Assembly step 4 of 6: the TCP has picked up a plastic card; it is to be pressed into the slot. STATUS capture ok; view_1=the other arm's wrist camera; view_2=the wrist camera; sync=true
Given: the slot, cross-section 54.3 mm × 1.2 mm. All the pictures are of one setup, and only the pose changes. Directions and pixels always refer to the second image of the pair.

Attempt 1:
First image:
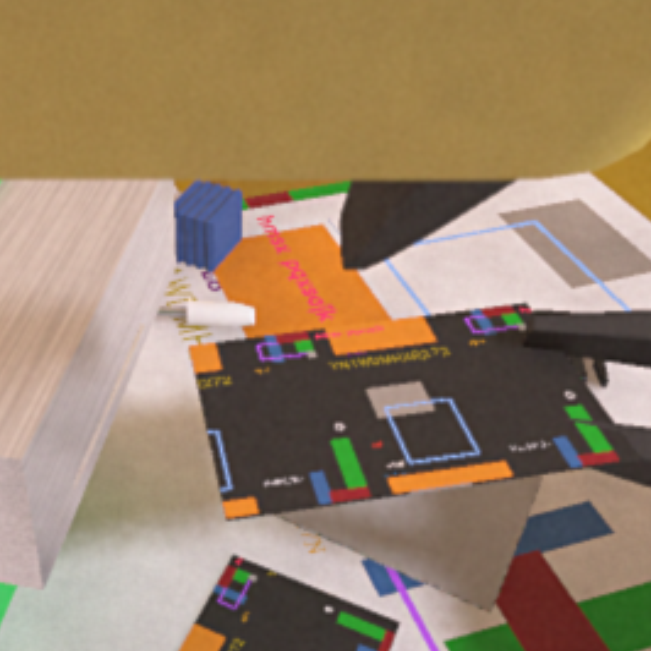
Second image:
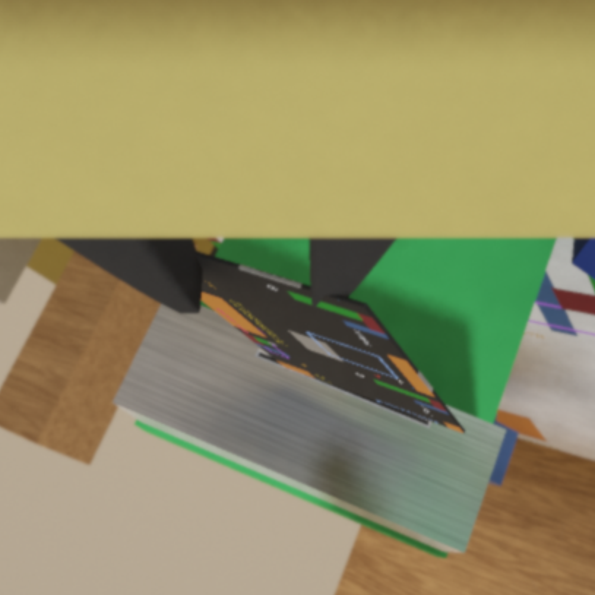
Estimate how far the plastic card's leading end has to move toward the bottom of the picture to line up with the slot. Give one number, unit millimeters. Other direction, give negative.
-6.9

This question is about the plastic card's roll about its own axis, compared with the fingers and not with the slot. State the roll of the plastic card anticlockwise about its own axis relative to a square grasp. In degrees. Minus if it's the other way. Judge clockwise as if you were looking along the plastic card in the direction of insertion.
-25

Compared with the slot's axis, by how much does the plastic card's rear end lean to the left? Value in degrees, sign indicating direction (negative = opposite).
20

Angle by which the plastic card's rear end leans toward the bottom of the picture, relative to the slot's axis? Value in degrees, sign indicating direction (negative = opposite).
-6
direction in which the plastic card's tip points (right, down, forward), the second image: [0.34, 0.39, 0.85]
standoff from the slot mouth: 23.9 mm

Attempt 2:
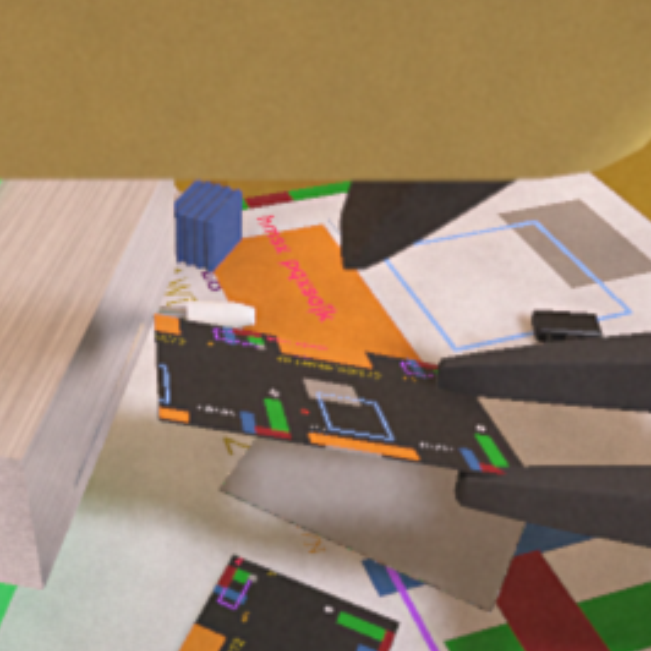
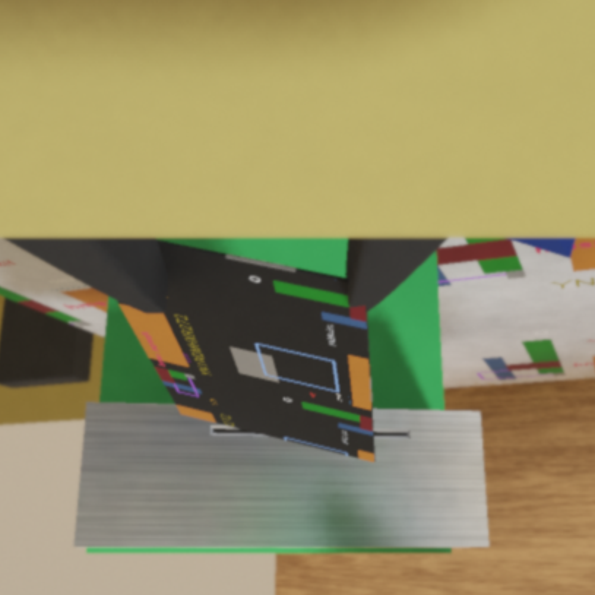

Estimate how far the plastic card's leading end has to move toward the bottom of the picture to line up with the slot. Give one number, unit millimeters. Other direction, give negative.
-2.3

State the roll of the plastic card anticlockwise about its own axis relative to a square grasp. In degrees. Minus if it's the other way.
-16

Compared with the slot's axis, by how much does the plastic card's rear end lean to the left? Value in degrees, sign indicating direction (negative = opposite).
12

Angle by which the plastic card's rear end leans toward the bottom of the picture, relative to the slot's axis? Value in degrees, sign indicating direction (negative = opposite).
-14
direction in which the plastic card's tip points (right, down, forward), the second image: [0.08, 0.53, 0.84]
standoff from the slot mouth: 7.6 mm
